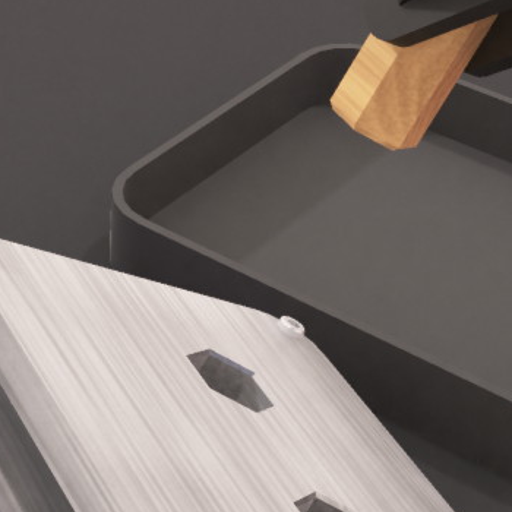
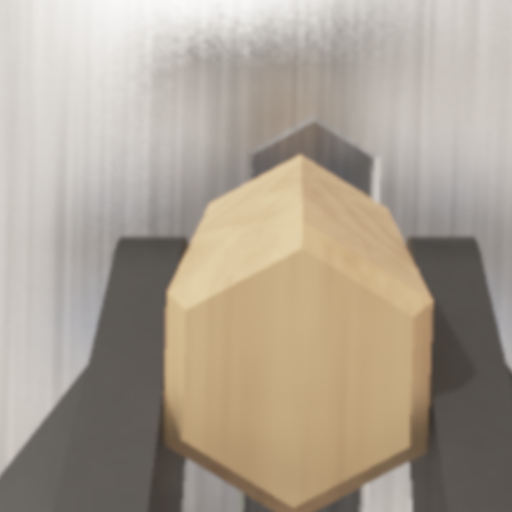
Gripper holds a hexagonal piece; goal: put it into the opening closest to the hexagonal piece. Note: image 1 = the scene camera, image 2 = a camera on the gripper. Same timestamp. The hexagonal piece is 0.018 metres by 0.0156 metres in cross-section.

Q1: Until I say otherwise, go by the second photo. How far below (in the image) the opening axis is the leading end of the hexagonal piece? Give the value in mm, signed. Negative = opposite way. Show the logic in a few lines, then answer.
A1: Tip at (297, 254), opening at (312, 192)
Gap along the axis ≈ 55.3 mm
Pushed straight in, it lands at (295, 176)
Its miss has a component of 16.2 px toward the top of the picture
Scale that way ≈ 7.51 px/mm
Offset = 16.2 / 7.51 = 2.2 mm
=> -2.2

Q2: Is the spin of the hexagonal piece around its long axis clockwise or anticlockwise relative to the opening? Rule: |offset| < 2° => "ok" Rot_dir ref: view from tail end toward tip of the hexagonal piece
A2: ok

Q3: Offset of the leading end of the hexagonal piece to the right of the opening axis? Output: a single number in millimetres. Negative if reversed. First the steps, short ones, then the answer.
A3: Tip at (297, 254), opening at (312, 192)
Gap along the axis ≈ 55.3 mm
Pushed straight in, it lands at (295, 176)
Its miss has a component of 17.3 px to the left
Scale that way ≈ 7.55 px/mm
Offset = 17.3 / 7.55 = 2.3 mm
=> -2.3
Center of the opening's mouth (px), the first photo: (233, 380)
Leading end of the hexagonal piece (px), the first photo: (369, 129)
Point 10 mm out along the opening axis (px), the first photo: (259, 338)
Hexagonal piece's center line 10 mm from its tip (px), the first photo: (398, 82)
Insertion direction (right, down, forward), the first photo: [-0.48, 0.83, 0.27]
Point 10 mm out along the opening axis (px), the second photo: (313, 203)
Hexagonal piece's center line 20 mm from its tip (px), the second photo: (297, 305)
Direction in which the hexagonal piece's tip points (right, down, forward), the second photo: [0.00, -0.04, 1.00]
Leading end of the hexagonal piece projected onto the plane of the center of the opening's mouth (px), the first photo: (218, 371)
